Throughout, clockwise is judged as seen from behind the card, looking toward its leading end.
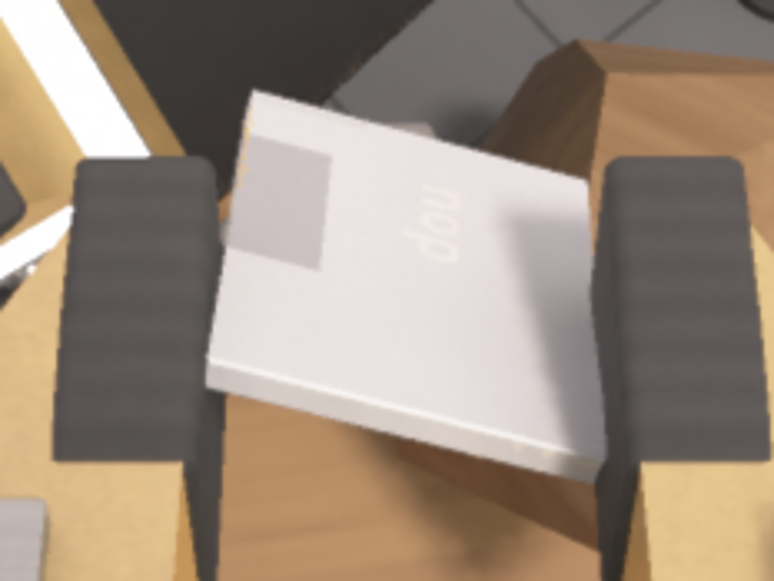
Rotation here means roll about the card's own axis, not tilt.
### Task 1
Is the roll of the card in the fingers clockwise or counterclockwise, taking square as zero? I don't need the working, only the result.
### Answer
clockwise
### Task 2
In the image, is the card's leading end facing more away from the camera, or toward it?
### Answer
away
